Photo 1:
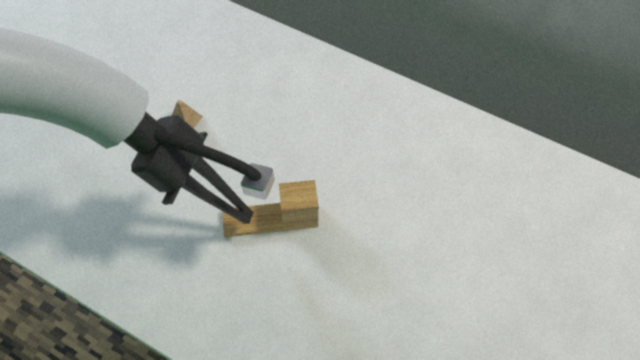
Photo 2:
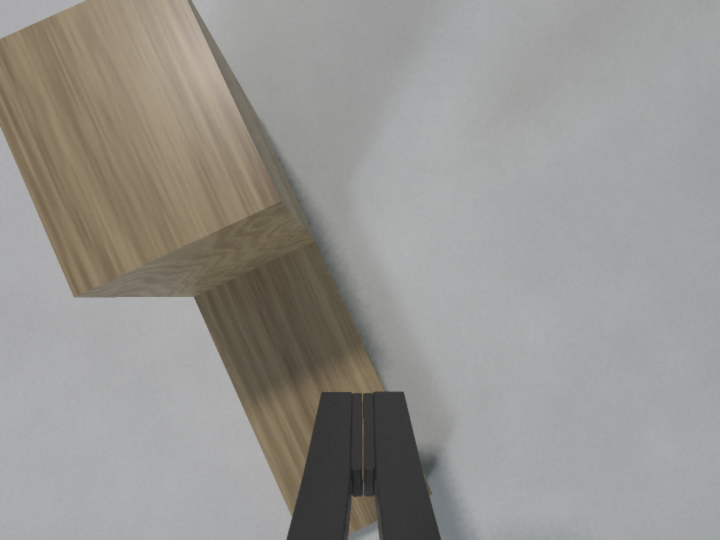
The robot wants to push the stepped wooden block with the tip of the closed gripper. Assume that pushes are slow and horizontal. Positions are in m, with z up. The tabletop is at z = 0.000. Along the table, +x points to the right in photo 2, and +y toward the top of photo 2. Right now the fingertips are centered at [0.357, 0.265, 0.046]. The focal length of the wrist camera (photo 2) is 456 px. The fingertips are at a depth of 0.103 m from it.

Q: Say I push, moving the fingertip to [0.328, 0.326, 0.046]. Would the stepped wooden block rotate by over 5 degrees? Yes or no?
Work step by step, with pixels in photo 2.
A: The push goes from [362, 406] to [240, 142].
In photo 2, it goes mostly up.
The center of mass is at [221, 227]. Projected to the push's height, it's at [198, 216].
The push's line passes right of the center of mass.
Pushing up, right of the center of mass, turns it counterclockwise.
Answer: Yes

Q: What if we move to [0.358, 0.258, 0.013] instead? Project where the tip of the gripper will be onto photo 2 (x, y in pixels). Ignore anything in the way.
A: [368, 403]

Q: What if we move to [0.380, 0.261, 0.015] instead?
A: [441, 395]

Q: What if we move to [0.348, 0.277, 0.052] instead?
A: [322, 357]

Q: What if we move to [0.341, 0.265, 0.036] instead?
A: [299, 396]

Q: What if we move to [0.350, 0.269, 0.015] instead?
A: [342, 367]
